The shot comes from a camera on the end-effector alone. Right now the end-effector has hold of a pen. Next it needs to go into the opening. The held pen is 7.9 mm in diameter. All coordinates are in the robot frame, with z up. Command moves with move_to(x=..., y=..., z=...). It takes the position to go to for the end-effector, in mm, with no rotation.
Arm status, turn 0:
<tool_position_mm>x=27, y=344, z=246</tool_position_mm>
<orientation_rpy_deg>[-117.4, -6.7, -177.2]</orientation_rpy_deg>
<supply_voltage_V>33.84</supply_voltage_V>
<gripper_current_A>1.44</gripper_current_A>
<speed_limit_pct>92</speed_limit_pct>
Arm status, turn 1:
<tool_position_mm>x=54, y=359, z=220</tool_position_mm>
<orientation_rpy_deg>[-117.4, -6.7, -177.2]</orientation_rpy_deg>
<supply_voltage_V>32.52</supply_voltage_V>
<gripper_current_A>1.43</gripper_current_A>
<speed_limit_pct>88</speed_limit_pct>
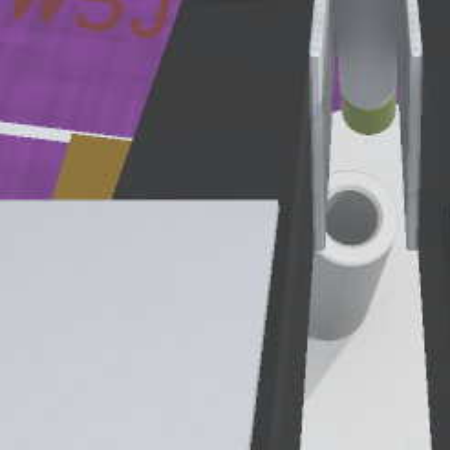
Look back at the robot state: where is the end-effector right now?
x=54, y=359, z=220
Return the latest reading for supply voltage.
32.52 V
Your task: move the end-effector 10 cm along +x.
move_to(x=154, y=359, z=220)
